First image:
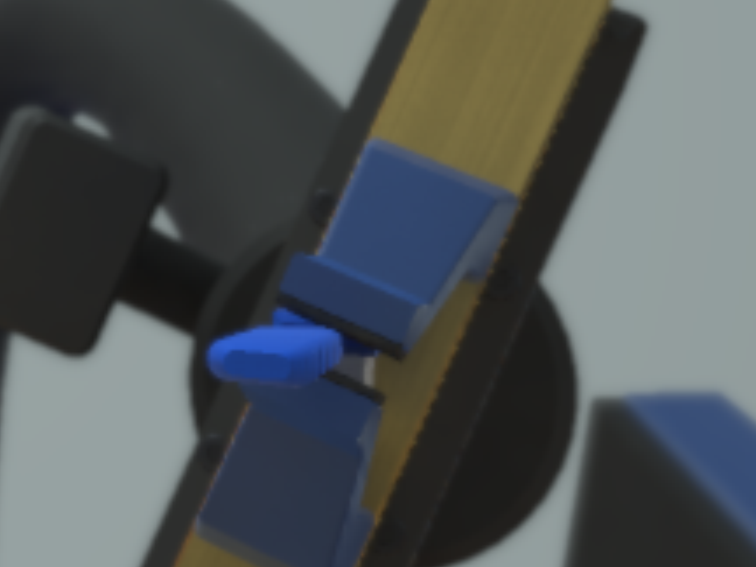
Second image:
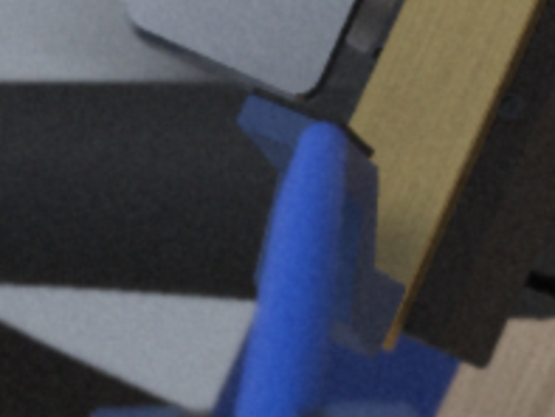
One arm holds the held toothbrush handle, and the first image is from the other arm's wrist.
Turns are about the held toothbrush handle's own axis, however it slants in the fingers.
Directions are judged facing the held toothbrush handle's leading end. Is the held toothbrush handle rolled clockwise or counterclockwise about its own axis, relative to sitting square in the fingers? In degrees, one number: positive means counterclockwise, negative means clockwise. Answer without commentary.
19
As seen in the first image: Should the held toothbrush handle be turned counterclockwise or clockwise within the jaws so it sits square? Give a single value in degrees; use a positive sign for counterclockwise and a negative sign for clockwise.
-19
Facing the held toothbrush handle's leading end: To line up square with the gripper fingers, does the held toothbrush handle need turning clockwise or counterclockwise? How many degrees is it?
clockwise, 19°
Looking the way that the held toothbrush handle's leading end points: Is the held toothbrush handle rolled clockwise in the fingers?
yes
